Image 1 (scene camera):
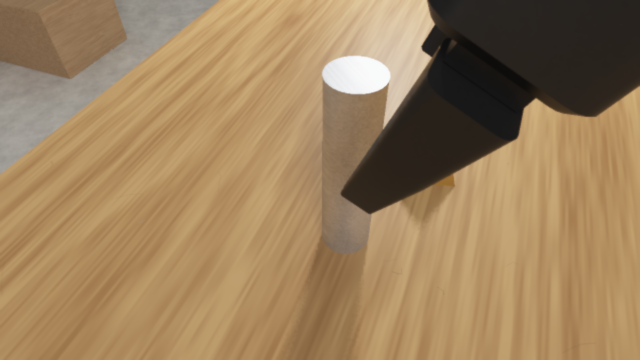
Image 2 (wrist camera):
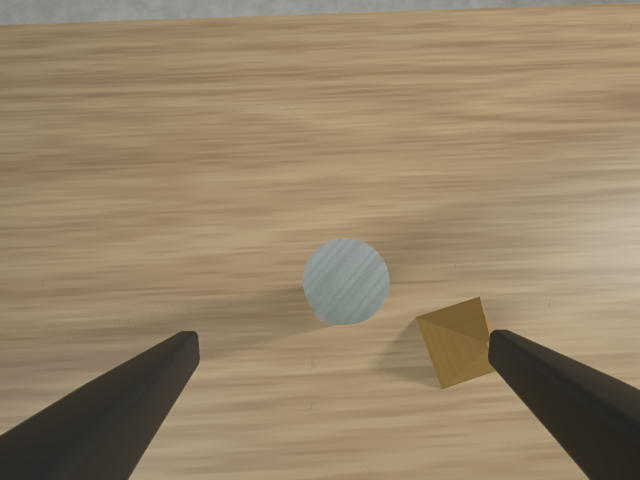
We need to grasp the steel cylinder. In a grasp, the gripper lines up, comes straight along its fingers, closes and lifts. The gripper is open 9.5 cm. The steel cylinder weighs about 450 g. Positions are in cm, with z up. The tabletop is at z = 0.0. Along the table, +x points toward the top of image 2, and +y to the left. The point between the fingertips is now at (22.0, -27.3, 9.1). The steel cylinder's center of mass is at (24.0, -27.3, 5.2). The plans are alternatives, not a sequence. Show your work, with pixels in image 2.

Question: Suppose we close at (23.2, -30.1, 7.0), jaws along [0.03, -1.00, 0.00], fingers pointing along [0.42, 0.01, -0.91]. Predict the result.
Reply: Open fingertips: (292, 315) and (530, 308)
Their height above the table: 7.0 cm
Way in: clear.
The fingers overlap it by 2.3 cm from their tips.
They only catch its edge, so the first finger pushes it aside.
Answer: A finger catches its edge, and pushes it aside.

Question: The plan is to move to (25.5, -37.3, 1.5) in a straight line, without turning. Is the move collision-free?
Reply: Path of the gripper's tip: (344, 346) to (506, 275)
Height above the table: 9.1 cm to 1.5 cm
After 4.6 cm, a finger hits the steel cylinder at (308, 300).
Answer: No

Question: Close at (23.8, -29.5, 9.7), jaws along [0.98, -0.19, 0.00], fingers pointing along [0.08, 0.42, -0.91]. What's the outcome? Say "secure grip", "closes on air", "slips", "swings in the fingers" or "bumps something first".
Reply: Open fingertips: (392, 452) and (427, 159)
Their height above the table: 9.7 cm
Way in: clear.
Between the pads: nothing. They close 0.3 cm to the side of it.
Answer: closes on air

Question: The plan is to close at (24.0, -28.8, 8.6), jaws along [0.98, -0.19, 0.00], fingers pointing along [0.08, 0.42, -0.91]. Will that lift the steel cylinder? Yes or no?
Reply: Open fingertips: (364, 432) and (401, 168)
Their height above the table: 8.6 cm
Way in: clear.
The fingers overlap it by 0.8 cm from their tips.
They only catch its edge, so the first finger pushes it aside.
Answer: No

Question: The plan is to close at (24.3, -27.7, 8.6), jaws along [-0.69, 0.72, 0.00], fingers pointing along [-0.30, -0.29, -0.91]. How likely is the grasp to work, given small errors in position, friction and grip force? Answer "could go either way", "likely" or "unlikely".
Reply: Open fingertips: (255, 376) and (440, 193)
Their height above the table: 8.6 cm
Way in: clear.
The fingers overlap it by 2.3 cm from their tips.
Width at the pads: 2.7 cm
Once gripped, the pads press on it about 5° from head-on.
Weight: about 450 g
Center of mass: (337, 295)
The pads can hold that.
Answer: likely
